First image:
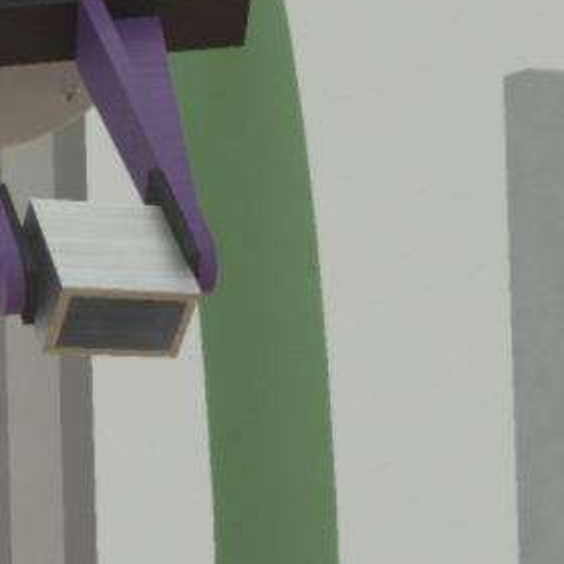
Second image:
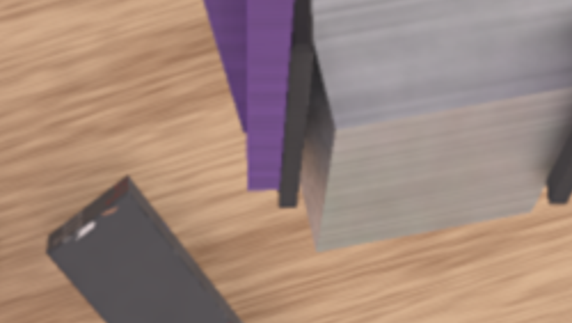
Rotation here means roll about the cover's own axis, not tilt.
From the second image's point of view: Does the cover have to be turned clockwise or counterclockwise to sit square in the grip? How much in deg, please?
11° clockwise
